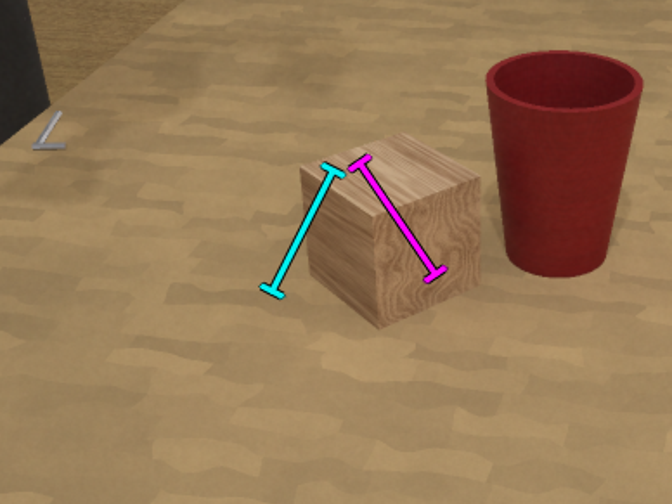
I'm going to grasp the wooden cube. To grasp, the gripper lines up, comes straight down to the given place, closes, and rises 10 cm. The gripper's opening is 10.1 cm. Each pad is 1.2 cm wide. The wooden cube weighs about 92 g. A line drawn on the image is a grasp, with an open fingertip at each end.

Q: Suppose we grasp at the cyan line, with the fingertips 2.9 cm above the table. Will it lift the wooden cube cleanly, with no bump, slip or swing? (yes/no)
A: no
